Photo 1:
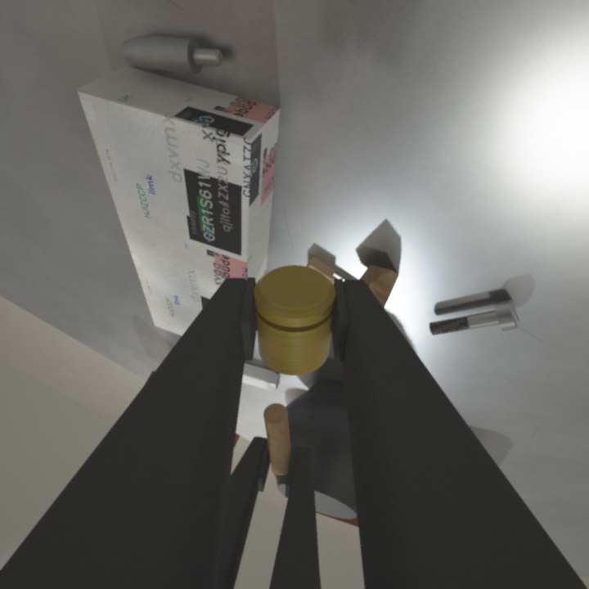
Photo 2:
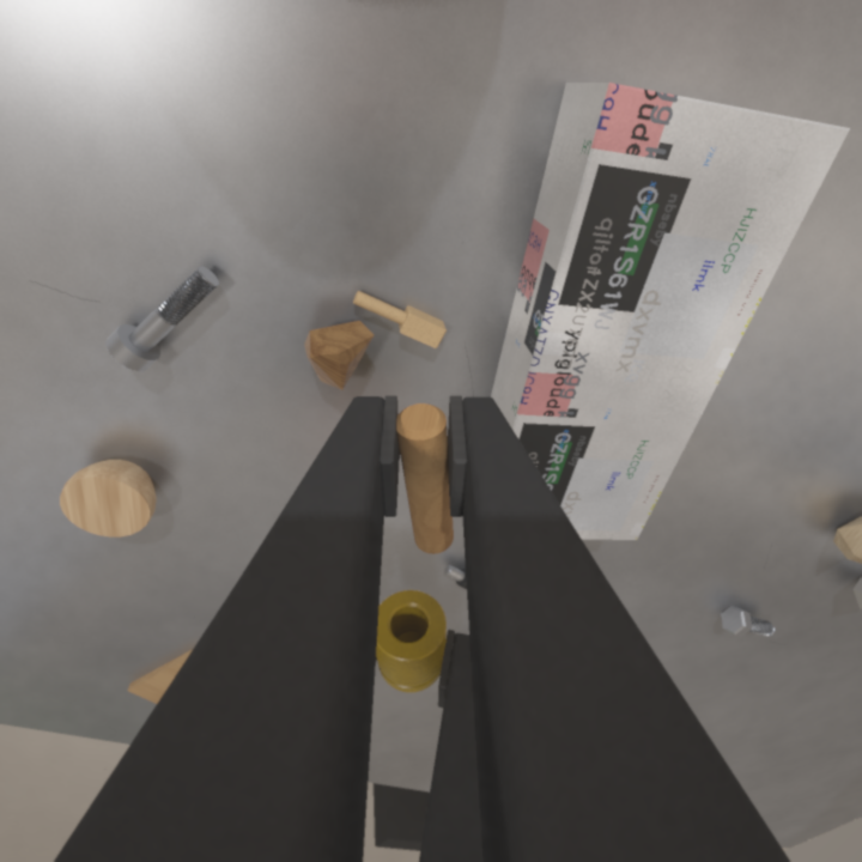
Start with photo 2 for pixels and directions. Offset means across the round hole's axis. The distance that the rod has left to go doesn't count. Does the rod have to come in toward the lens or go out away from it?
in
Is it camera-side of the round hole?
No.
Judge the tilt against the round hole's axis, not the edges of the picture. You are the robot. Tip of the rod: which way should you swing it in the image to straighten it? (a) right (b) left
b
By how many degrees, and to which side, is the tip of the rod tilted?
4° to the right
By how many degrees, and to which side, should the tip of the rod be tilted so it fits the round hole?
4° to the left
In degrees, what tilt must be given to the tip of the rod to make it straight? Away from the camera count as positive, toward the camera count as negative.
-3°
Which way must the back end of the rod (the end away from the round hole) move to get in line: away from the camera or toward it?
Away from the camera
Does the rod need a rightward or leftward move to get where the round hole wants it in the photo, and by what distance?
Leftward, 7 mm
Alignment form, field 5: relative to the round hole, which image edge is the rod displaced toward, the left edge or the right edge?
Right edge
